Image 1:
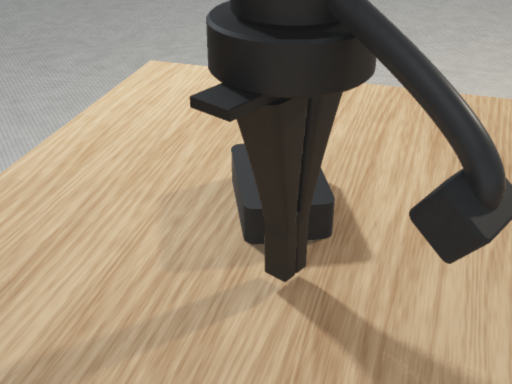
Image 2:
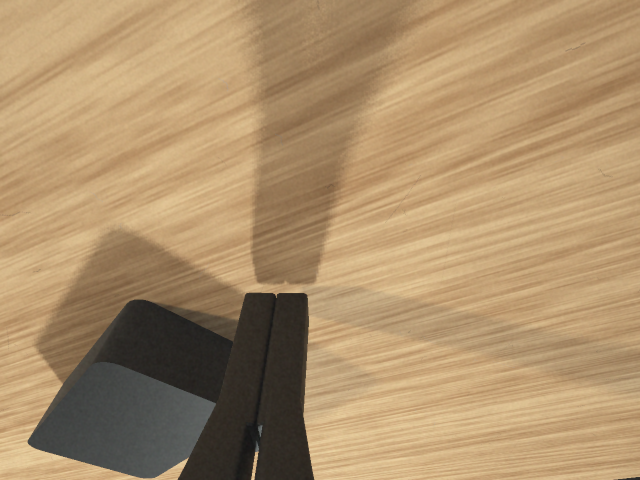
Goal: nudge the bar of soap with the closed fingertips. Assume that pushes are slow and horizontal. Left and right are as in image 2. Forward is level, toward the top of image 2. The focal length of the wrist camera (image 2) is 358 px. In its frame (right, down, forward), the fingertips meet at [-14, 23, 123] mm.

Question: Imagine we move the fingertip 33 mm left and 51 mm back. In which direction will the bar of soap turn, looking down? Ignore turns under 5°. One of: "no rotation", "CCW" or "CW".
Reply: CW

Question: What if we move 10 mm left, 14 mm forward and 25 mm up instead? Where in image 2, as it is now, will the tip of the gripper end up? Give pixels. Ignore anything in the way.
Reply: [226, 343]

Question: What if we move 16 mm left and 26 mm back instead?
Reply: [240, 351]

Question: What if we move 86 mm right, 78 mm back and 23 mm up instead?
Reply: [487, 476]
